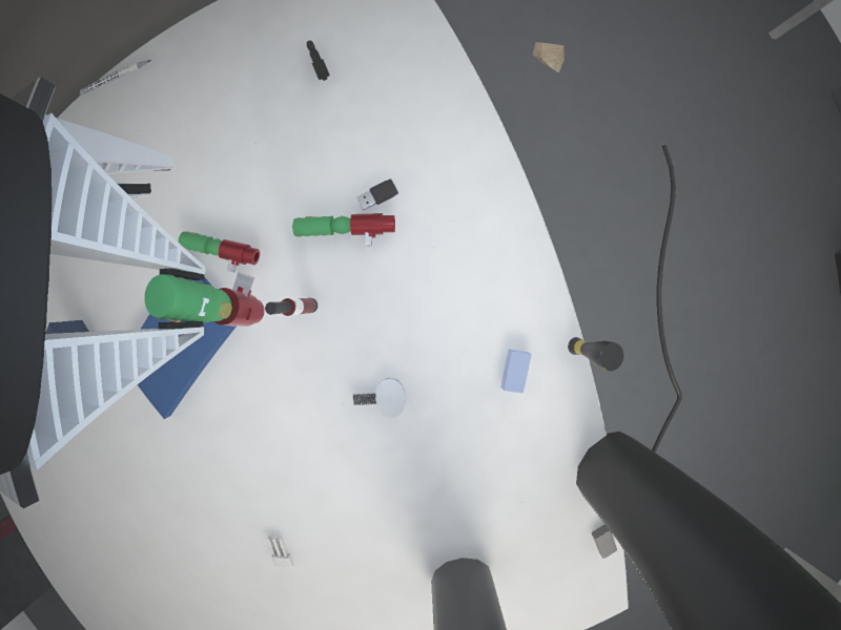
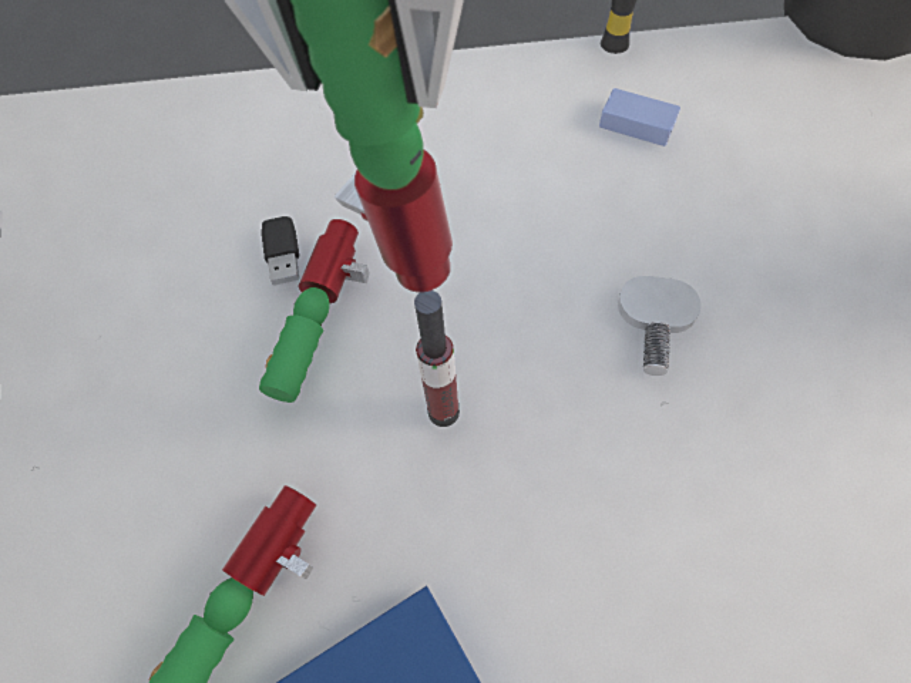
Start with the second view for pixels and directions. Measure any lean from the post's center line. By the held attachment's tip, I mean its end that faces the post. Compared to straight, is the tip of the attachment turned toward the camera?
Yes
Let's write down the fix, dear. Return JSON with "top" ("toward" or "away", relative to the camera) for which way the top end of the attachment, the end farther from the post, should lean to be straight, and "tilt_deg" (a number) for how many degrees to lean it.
{"top": "toward", "tilt_deg": 3}
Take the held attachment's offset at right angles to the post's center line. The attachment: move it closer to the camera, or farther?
Farther
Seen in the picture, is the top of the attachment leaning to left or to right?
left
